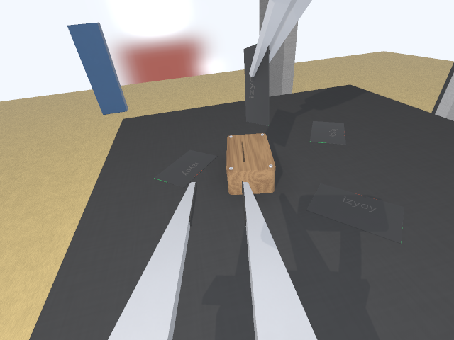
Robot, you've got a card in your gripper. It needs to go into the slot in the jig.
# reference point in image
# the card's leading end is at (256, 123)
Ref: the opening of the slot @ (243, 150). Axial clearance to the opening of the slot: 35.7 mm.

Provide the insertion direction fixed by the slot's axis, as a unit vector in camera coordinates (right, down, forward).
[0.08, 0.82, 0.56]

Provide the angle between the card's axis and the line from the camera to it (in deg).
81.7°

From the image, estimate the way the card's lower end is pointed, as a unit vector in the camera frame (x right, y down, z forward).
[0.06, 0.94, 0.33]

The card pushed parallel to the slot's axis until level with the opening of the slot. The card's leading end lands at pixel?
(256, 149)

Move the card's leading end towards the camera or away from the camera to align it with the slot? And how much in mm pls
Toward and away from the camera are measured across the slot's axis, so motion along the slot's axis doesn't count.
Unclear from this view: somewhere between 12.0 mm towards and 0.0 mm. I'd look again from closer, or from another side.

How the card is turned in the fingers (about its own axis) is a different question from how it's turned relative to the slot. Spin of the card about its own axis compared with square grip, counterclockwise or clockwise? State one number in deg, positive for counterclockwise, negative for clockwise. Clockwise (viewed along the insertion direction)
-13.4

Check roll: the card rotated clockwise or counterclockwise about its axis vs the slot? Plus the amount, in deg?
counterclockwise, 24.5°

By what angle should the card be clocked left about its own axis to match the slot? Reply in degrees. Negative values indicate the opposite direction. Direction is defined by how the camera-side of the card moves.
24.5

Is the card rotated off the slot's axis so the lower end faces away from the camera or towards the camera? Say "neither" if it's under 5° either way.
towards
